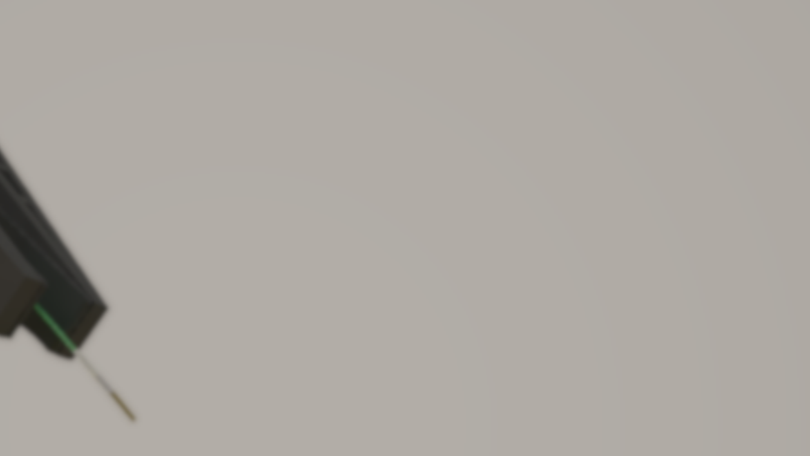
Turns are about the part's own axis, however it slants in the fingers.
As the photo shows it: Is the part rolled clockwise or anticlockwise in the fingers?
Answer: clockwise
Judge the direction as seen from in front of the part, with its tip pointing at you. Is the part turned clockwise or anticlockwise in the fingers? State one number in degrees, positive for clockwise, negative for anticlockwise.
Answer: 21
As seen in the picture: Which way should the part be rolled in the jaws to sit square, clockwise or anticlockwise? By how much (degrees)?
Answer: 21° anticlockwise
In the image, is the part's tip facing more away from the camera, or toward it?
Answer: toward
